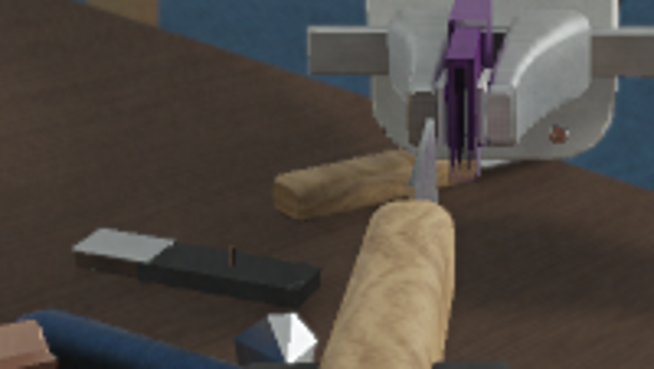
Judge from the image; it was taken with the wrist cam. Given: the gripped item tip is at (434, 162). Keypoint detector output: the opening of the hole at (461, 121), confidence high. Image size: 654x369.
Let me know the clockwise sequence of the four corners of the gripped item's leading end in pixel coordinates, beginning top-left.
(432, 122), (435, 122), (437, 201), (434, 201)
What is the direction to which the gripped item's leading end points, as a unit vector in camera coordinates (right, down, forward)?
[-0.02, -0.34, 0.94]
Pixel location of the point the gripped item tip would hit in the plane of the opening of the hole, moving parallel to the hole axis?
(438, 146)
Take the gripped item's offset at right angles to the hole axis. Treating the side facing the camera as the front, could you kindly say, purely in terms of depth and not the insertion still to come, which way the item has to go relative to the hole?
Toward the front
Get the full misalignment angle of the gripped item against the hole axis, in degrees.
0°
